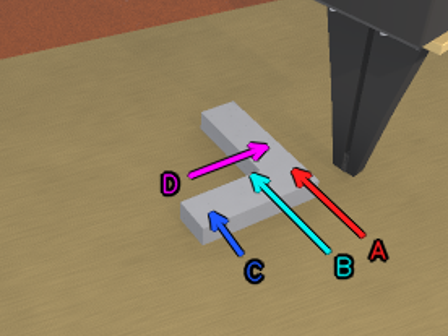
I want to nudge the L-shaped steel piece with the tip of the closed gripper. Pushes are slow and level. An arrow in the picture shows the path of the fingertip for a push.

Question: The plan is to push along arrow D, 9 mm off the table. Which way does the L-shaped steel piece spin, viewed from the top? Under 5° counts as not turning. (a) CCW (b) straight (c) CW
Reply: c
